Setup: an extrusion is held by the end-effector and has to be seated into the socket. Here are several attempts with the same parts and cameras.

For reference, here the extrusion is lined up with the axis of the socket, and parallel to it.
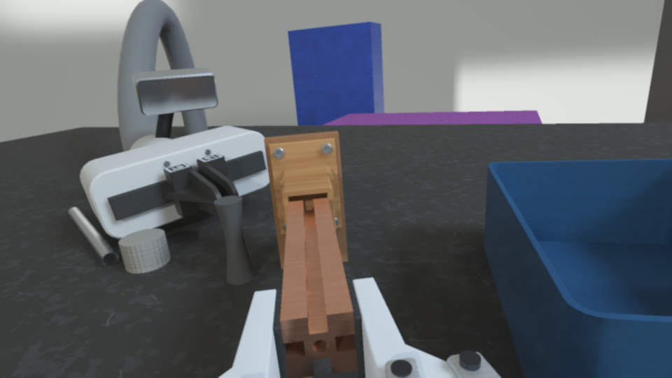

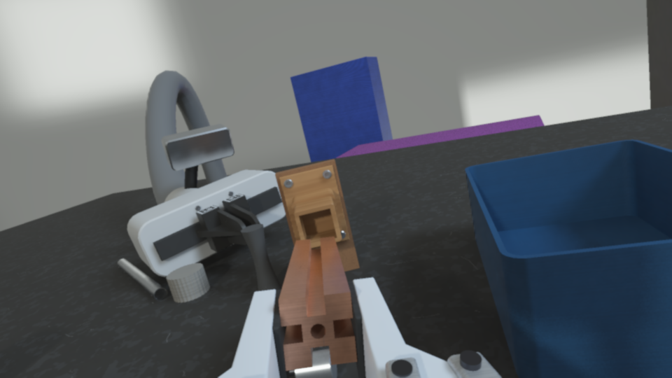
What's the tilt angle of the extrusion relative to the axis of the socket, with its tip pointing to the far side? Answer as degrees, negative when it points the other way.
10
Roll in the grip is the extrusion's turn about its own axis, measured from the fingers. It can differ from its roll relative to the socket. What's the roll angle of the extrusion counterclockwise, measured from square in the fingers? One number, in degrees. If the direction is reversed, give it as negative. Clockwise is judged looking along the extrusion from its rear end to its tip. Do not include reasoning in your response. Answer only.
0
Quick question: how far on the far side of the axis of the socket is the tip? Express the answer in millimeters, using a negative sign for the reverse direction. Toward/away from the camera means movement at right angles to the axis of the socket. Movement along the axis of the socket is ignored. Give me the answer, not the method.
0.3

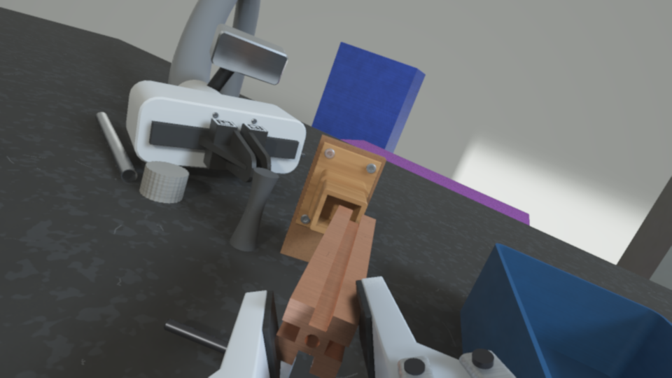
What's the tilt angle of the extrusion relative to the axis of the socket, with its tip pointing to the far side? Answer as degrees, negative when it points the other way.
4
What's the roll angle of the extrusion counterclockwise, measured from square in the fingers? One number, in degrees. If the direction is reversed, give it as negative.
-25
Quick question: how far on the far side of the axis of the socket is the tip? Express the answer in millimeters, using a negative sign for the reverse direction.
-0.7

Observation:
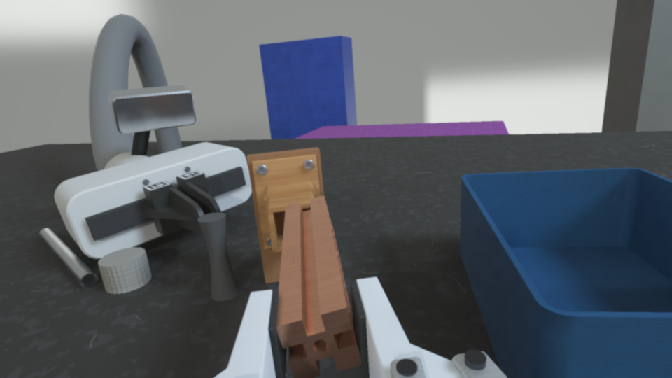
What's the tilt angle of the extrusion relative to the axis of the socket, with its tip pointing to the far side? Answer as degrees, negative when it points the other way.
-1
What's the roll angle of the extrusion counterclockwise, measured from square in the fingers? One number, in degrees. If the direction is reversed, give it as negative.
9
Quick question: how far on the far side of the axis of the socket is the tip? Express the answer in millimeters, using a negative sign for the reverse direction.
-8.2

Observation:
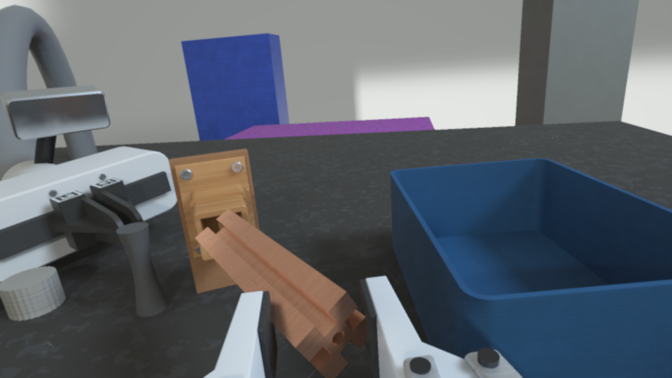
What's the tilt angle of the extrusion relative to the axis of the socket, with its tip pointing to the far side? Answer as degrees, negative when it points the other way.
0
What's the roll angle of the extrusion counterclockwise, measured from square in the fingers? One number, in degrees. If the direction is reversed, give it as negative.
29
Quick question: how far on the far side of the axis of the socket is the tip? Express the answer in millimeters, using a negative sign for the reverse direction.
-5.2

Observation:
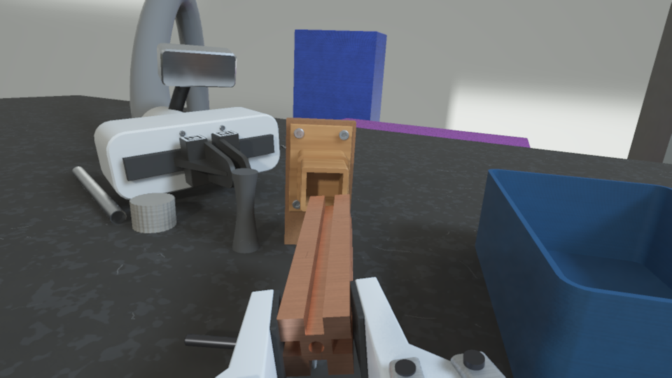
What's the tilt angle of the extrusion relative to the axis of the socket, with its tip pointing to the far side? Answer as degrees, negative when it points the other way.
0
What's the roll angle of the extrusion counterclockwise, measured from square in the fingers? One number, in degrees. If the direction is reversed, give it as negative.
0
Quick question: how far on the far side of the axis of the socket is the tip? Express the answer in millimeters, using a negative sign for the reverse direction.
4.9
